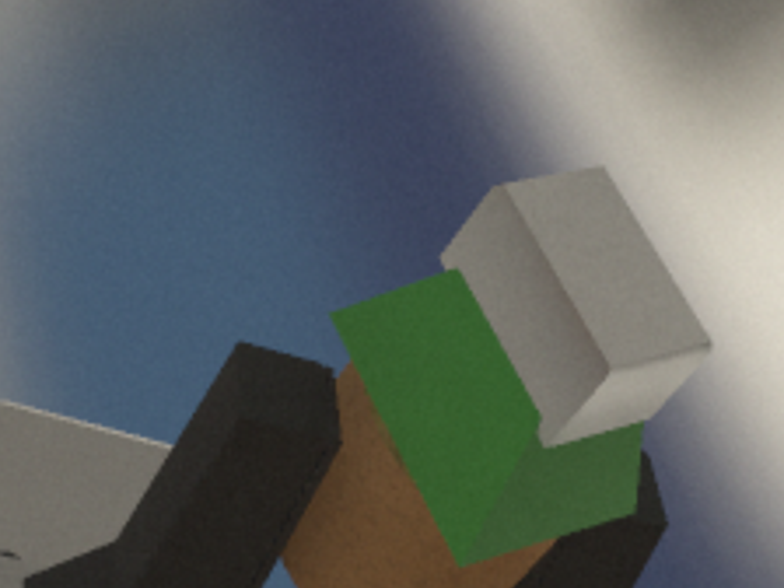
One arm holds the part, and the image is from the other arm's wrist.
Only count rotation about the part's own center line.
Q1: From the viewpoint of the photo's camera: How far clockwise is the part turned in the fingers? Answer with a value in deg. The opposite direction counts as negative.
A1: -29
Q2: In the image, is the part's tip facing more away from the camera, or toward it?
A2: Toward
